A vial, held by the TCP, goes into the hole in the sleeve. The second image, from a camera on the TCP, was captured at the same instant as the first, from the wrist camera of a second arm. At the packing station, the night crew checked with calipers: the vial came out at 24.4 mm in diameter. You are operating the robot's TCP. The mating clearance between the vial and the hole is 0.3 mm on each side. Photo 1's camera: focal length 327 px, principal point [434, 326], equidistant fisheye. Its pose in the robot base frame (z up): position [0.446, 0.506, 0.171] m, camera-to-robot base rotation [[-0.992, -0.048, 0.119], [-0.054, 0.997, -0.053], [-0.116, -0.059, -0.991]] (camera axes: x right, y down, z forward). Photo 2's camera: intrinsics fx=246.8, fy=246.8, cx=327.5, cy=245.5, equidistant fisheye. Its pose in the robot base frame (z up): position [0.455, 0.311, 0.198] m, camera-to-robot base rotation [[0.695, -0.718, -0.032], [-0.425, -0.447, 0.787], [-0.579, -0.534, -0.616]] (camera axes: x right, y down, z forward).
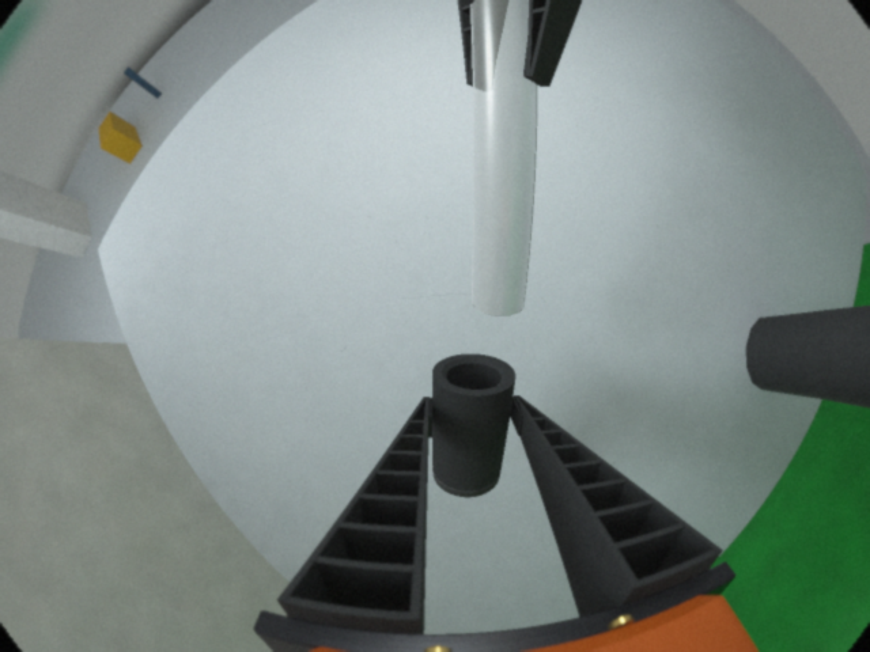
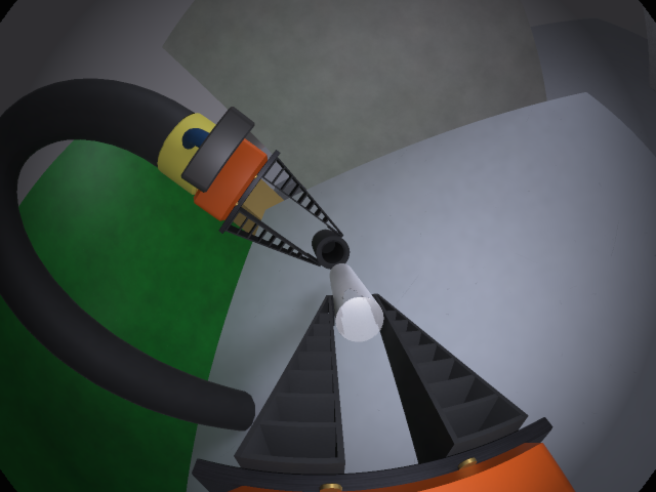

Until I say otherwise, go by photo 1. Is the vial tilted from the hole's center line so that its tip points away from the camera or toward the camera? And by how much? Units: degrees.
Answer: Away, 10.0°

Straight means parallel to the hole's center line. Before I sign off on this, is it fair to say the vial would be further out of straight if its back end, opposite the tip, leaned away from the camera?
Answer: No

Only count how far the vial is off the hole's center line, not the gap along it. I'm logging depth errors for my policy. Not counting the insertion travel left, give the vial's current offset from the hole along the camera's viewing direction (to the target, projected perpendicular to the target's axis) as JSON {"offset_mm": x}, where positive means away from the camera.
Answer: {"offset_mm": 15.5}

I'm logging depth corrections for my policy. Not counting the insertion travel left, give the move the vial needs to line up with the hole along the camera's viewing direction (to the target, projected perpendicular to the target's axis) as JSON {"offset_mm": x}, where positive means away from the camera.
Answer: {"offset_mm": -15.5}
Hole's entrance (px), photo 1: [474, 372]
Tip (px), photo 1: [497, 304]
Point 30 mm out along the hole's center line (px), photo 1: [477, 308]
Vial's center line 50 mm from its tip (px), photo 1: [504, 194]
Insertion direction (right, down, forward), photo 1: [0.00, 0.93, 0.37]
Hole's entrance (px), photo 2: [333, 253]
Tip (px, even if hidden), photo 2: [341, 275]
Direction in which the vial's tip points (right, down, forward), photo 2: [-0.02, -0.06, 1.00]
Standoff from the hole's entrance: 27.3 mm
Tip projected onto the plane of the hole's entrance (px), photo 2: [336, 268]
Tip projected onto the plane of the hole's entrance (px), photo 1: [493, 357]

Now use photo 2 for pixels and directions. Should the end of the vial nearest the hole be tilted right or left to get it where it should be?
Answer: left
